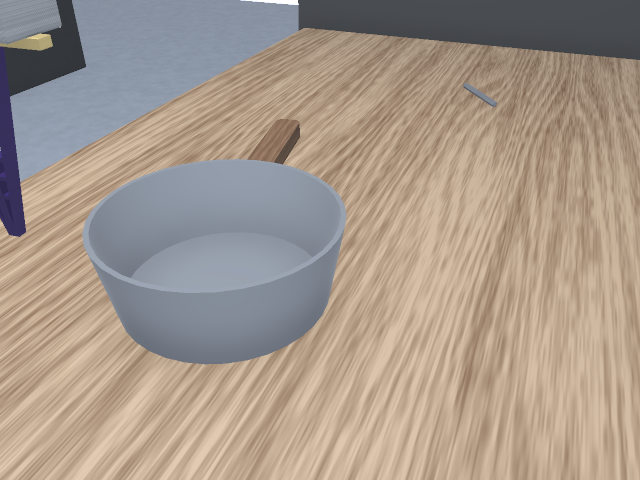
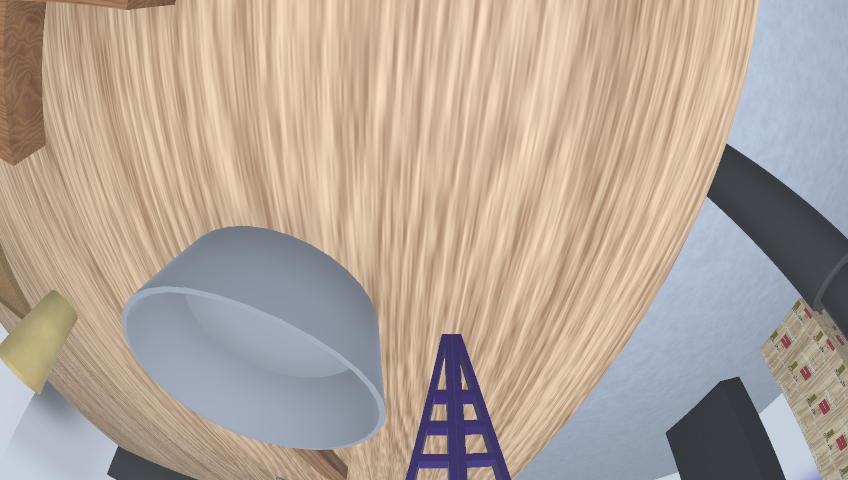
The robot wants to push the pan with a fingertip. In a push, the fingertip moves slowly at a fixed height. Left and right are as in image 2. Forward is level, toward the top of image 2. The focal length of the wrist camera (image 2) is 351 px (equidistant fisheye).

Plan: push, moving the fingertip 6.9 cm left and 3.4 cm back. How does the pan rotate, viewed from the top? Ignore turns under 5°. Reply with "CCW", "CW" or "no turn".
no turn

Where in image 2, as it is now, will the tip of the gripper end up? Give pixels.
(310, 374)
